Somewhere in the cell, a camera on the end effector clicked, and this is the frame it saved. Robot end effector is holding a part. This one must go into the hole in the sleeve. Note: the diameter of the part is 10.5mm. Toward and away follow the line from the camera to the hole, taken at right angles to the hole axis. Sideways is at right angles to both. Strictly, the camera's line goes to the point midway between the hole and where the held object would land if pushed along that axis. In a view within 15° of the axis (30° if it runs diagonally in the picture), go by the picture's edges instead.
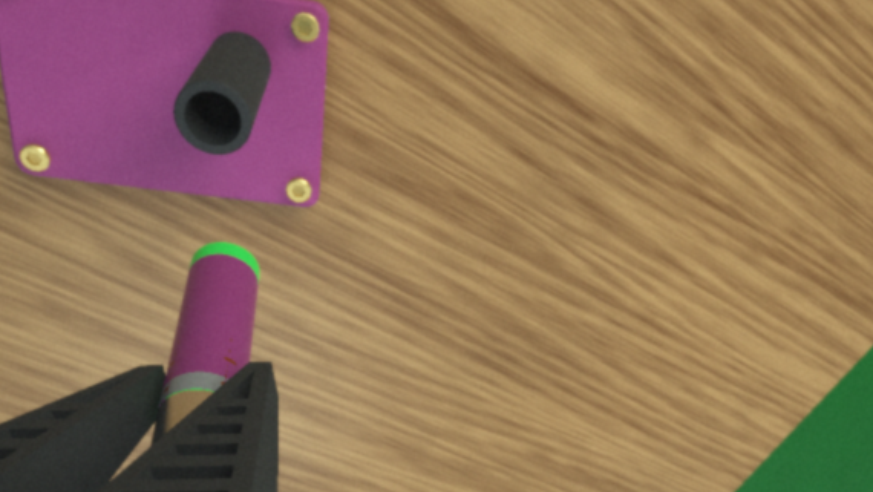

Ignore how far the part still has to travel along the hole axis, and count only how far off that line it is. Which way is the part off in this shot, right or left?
It's off to the right.
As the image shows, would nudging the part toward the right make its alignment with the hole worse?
Yes
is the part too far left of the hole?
no
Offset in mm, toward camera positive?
-5 mm
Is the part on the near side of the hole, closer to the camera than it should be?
No
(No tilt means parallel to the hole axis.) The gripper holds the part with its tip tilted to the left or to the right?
The tip is tilted to the left.
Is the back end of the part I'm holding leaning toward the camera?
No.
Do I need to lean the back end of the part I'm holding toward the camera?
Yes.
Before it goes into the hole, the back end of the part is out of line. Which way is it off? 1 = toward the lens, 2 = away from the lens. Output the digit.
2
